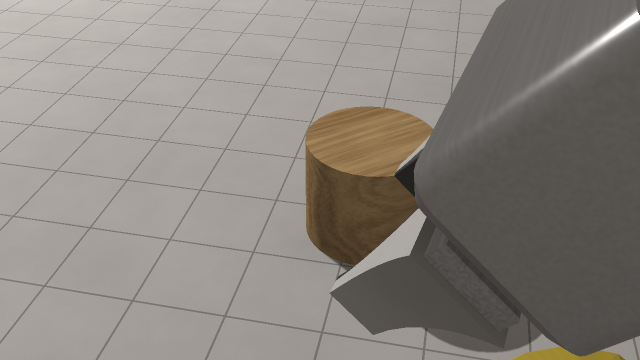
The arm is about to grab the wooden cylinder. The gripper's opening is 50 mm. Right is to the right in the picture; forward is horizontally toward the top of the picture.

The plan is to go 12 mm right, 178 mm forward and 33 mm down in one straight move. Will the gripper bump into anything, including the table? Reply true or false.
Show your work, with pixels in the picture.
Path of the gripper's tip: (387, 240) to (377, 73)
Height above the table: 112 mm to 79 mm
Nothing is in the way.
Answer: false
